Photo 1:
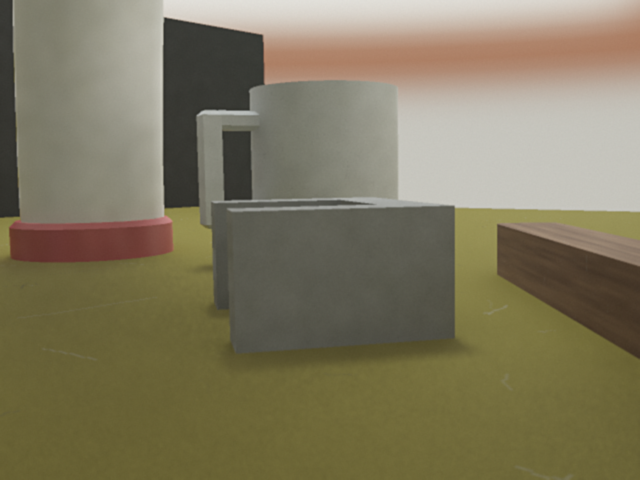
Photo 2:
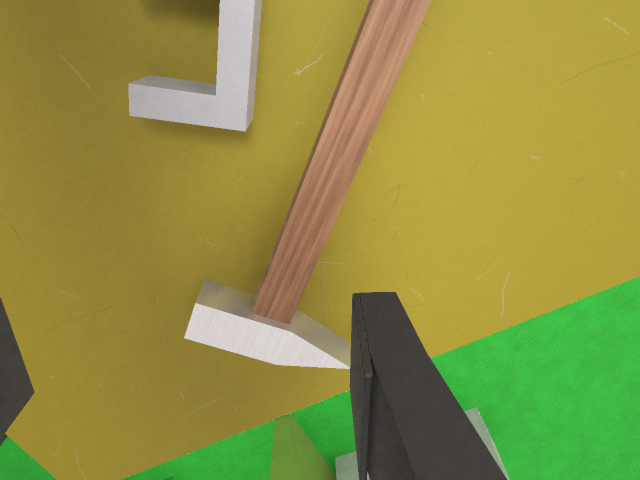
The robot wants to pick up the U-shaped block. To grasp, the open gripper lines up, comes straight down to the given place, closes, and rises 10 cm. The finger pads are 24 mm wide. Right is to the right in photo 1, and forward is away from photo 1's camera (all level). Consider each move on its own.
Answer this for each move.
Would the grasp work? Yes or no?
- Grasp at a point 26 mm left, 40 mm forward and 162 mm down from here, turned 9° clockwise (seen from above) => Yes
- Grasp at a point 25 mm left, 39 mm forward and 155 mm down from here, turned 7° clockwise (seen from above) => No
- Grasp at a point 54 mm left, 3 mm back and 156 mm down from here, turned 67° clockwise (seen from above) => No
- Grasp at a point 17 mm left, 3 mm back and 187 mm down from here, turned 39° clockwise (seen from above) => No
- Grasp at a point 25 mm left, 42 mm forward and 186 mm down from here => Yes
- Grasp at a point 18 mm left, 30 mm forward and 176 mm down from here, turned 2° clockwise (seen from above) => No
